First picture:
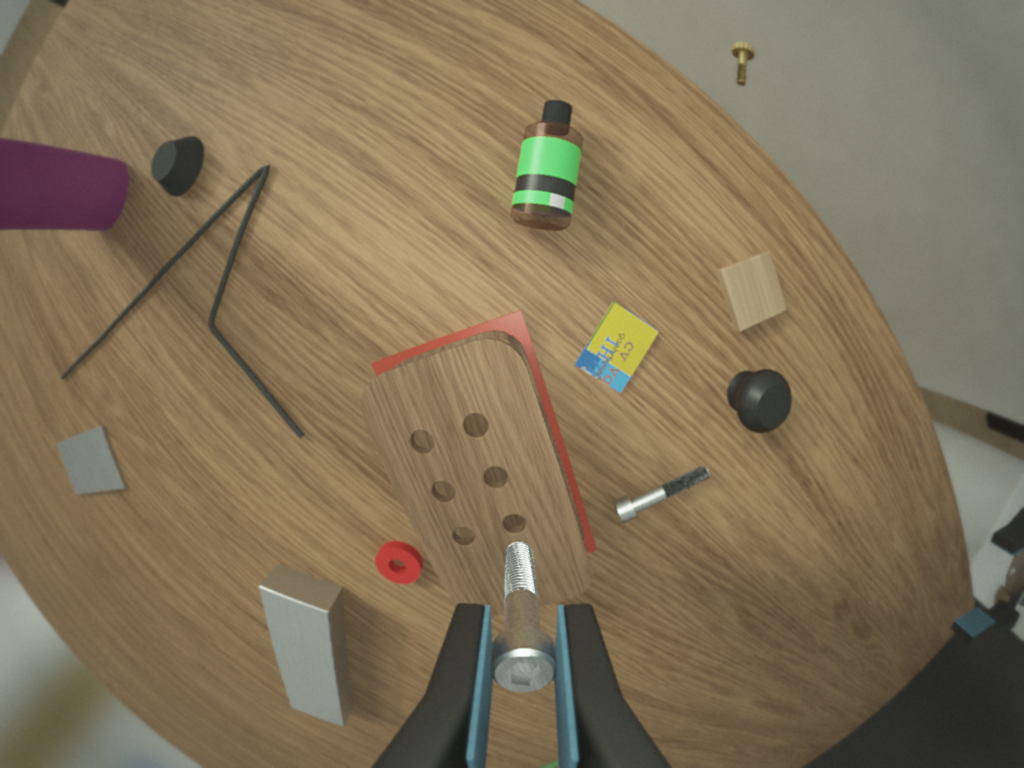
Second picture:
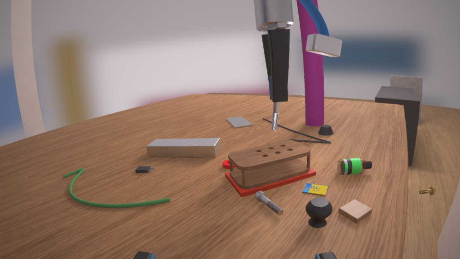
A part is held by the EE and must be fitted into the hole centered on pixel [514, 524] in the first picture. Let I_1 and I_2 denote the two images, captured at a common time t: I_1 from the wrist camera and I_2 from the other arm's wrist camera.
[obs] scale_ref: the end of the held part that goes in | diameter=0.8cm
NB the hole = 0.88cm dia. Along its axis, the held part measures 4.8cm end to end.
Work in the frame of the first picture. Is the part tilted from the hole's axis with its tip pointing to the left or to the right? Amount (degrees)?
2° left
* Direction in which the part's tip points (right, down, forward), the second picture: [-0.03, 0.95, 0.30]
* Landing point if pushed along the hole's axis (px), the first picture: (520, 492)
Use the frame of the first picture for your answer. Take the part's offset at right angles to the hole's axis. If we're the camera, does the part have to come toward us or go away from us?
away from us
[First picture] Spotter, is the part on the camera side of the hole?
Yes
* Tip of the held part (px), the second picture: (274, 129)
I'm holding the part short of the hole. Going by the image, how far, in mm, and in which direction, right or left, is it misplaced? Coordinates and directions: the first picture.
1.9 mm, right
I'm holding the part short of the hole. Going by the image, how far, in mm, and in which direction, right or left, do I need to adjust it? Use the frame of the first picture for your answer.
1.9 mm, left
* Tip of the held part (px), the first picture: (519, 552)
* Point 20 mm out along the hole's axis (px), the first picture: (512, 555)
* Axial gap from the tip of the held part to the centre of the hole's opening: 37.1 mm
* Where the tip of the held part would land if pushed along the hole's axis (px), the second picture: (274, 155)
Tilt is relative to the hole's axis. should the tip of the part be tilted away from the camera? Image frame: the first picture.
no
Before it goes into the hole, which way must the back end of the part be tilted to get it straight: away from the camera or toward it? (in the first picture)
The back end must be tilted 6° away from the camera.
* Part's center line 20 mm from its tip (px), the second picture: (275, 115)
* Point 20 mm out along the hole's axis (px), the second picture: (264, 142)
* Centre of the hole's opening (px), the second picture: (264, 155)
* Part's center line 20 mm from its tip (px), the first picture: (520, 592)
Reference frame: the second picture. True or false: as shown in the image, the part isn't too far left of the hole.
True
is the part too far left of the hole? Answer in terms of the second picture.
no
